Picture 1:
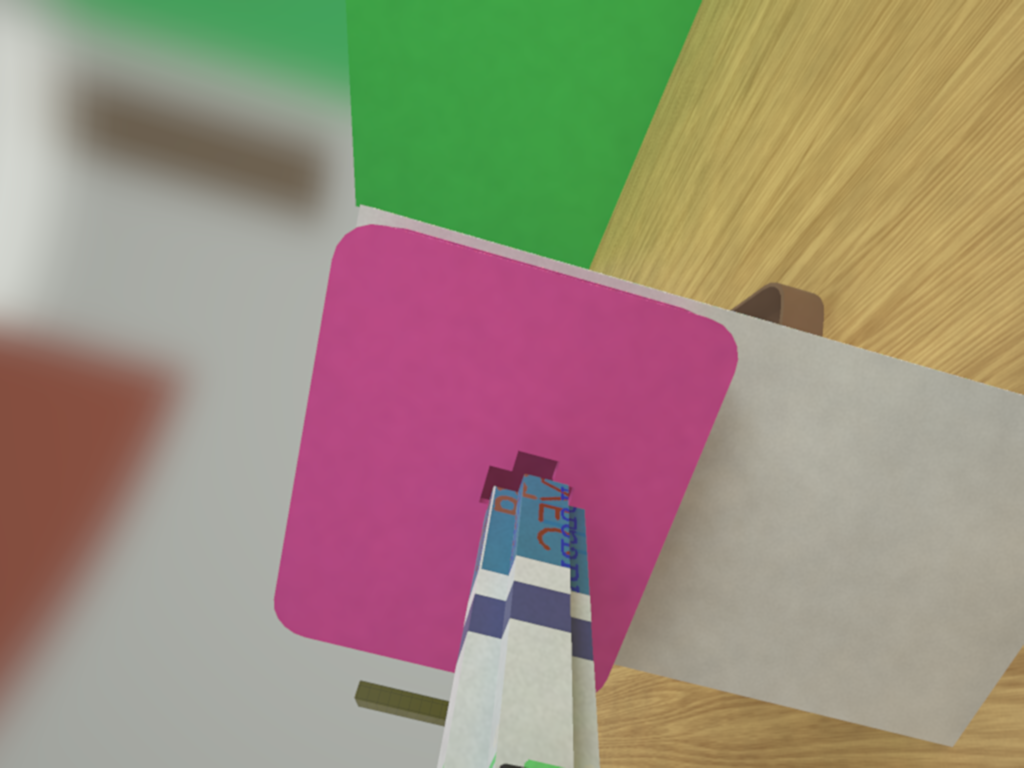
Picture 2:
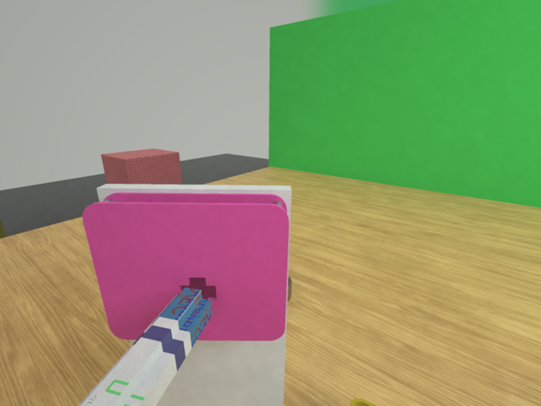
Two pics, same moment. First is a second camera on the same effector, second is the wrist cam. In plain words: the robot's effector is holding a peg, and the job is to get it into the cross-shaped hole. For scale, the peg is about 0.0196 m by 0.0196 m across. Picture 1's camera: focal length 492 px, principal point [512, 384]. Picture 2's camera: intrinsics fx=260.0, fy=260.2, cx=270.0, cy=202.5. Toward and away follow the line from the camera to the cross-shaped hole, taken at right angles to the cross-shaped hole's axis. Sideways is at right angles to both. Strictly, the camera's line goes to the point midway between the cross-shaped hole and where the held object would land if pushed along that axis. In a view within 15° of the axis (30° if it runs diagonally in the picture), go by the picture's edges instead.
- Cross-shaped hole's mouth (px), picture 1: [526, 495]
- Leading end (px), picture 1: [533, 513]
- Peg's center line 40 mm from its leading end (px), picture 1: [519, 713]
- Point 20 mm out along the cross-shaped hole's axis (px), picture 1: [527, 546]
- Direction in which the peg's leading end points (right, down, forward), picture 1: [0.09, -0.48, 0.87]
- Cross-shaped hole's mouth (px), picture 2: [198, 292]
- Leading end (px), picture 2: [194, 304]
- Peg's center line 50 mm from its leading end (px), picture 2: [122, 400]
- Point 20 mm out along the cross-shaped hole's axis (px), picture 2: [187, 320]
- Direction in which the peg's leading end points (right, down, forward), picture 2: [0.24, -0.32, 0.92]
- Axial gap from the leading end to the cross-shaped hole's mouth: 7 mm
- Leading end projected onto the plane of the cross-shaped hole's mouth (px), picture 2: [198, 295]
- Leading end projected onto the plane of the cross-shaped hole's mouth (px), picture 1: [533, 496]

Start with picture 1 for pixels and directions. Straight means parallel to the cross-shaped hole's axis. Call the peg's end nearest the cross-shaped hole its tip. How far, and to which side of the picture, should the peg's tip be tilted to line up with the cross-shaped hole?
4.3° to the left

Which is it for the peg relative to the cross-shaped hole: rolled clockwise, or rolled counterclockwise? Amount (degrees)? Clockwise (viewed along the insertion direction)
Counterclockwise, 0.6°

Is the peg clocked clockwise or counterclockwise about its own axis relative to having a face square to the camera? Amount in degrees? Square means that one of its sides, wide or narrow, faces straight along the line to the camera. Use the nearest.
Clockwise, 12.5°

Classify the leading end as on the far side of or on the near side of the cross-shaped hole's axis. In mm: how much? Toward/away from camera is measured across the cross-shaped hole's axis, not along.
0 mm

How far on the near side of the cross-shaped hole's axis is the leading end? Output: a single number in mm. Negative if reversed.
0

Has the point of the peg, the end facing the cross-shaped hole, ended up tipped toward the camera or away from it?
Toward the camera

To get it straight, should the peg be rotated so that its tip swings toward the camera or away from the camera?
Away from the camera

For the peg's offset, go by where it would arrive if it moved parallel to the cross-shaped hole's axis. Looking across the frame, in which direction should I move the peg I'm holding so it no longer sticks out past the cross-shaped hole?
To the left.

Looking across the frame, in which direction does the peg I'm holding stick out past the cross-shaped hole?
To the right.

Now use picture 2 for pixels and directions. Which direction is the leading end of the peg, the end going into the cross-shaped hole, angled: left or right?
right

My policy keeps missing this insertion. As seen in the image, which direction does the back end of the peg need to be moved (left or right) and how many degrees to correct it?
Right, 12.9 degrees

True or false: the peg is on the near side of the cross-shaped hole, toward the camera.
False

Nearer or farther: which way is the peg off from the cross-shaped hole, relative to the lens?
Farther
